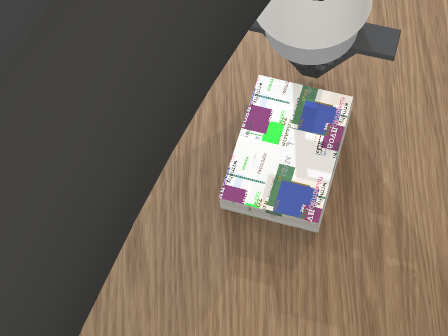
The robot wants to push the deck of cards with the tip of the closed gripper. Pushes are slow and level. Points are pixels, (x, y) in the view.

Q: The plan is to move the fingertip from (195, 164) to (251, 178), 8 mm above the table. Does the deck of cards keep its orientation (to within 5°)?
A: No.
